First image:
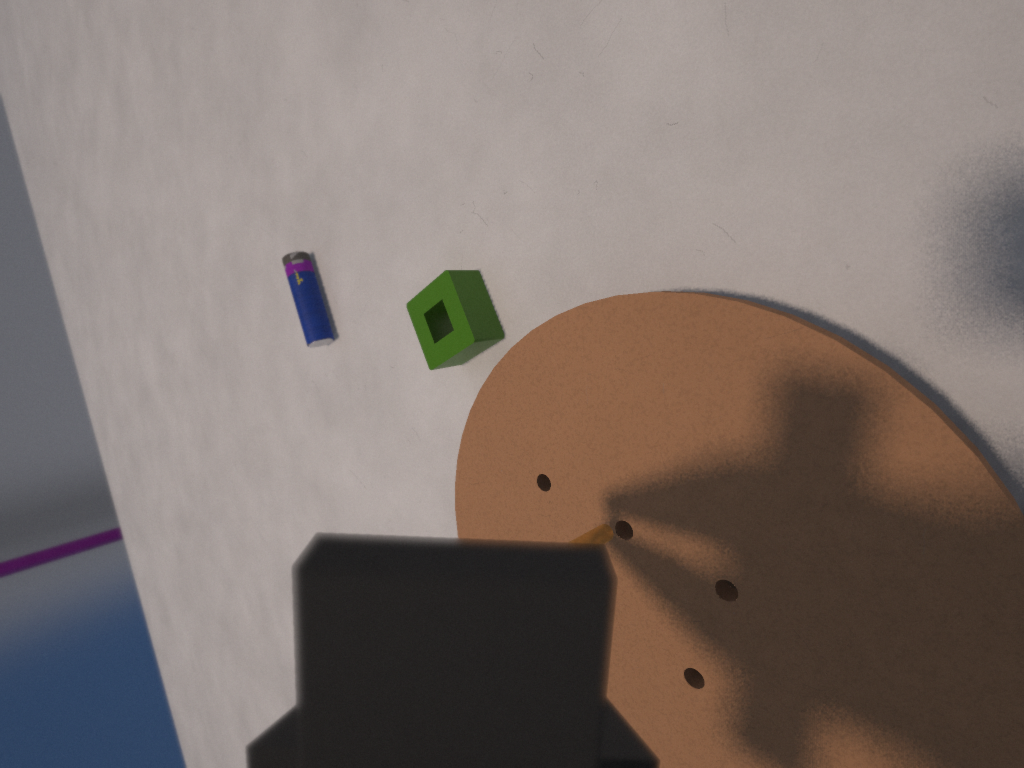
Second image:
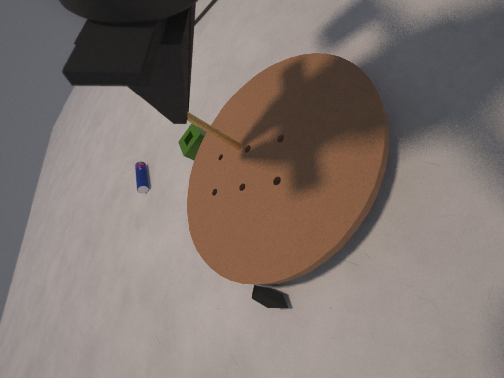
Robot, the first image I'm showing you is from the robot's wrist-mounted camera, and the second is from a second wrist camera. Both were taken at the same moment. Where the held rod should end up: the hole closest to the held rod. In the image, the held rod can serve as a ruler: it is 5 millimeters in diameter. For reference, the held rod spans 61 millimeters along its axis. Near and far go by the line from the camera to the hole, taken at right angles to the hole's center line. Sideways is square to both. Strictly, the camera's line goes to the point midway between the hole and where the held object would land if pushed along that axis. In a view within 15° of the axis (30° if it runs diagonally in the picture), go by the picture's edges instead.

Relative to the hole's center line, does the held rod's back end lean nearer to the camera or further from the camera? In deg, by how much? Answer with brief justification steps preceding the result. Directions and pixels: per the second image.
Leading end at (239, 146)
30 mm back along its center line: (207, 127)
If it were straight, that would be at (208, 128)
The difference has a component of 1.4 px further from the camera
At about 0.73 px/mm, that's 1.4 / 0.73 = 1.9 mm
Its back end leans asin(1.9 / 30) = 4° that way, so its leading end points nearer to the camera
Final answer: Further, 4 degrees
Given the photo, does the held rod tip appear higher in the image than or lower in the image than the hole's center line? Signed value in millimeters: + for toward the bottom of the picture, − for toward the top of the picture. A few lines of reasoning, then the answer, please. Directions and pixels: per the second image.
Leading end at (239, 146), hole at (247, 148)
Gap along the axis ≈ 5.4 mm
Pushed straight in, it lands at (244, 149)
Its miss has a component of 2.3 px toward the bottom of the picture
Scale that way ≈ 1.33 px/mm
Offset = 2.3 / 1.33 = 1.7 mm
Final answer: 1.7
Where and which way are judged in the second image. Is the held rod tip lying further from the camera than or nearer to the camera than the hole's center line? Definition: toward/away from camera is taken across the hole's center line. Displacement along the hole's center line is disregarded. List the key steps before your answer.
The second image: leading end at (239, 146), hole at (247, 148)
The first image: leading end at (606, 532), hole at (624, 530)
Let g be the gap along the axis, d the offset away from the second image's camera, and s the offset downward in the second image
s ≈ 1.8 mm
In the second image it looks 5.7 mm out along the axis: 0.79 g + 0.61 d = 5.7
In the first image it looks -2.5 mm across the axis (down is positive): -1.0 d - 0.08 s = -2.5
Solving: g = 5.4 mm, d = 2.4 mm
Final answer: Further
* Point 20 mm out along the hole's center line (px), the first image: (586, 558)
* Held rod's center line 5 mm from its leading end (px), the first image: (596, 537)
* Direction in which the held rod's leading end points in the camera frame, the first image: [0.70, -0.10, 0.71]
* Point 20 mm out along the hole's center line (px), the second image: (228, 136)
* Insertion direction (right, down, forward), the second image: [0.66, 0.32, 0.67]
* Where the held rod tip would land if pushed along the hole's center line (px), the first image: (615, 525)
